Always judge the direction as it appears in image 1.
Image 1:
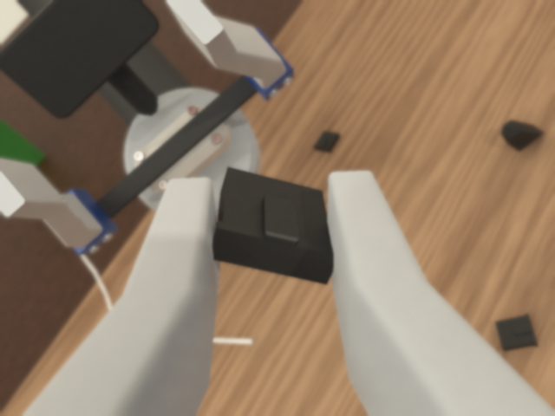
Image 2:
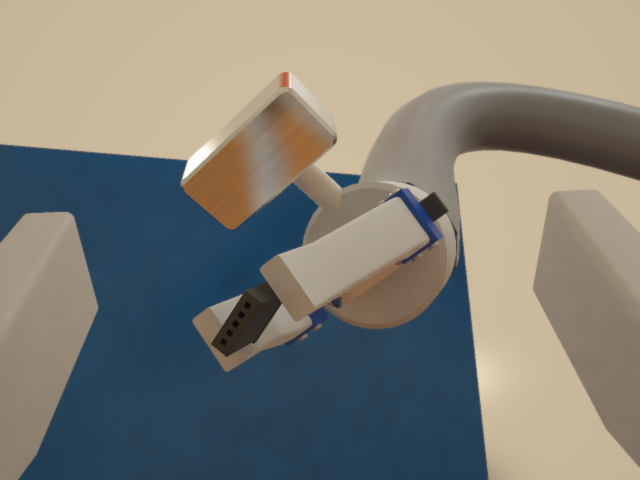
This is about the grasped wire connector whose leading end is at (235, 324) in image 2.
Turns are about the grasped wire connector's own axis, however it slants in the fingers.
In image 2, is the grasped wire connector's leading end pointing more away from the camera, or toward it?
toward
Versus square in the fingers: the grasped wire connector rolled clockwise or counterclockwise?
clockwise
